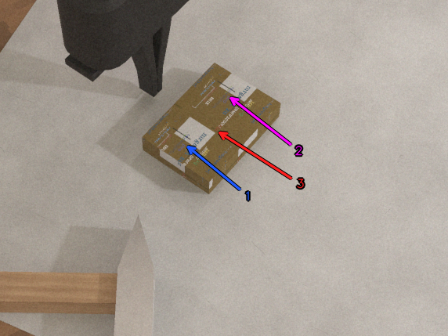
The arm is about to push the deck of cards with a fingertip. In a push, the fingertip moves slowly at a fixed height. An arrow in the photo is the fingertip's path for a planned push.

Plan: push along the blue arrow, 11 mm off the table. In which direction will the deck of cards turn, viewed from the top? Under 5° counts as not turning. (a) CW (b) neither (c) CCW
a

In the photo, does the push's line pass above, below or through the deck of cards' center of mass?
Below it

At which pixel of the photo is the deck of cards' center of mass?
[211, 126]

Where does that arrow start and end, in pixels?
From [239, 189] to [188, 147]
